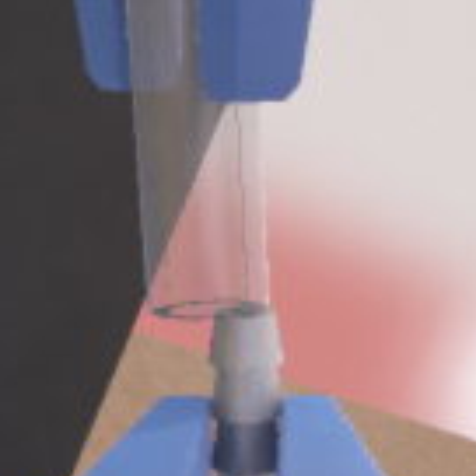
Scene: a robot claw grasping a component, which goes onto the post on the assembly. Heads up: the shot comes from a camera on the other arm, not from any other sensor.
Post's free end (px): [244, 310]
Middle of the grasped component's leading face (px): [208, 309]
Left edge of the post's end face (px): [214, 311]
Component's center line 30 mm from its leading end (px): [192, 44]
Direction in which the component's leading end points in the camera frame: [0.04, 0.97, 0.25]
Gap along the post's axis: 0.5 mm
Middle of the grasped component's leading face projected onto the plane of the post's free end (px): [208, 313]

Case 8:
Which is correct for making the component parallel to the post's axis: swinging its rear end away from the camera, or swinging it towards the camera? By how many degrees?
Towards, 2°

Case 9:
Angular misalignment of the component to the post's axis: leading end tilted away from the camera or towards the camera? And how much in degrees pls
Towards, 2°

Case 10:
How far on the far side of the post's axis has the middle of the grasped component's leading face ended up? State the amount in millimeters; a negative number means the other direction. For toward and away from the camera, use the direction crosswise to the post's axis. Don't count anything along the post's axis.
-1.1
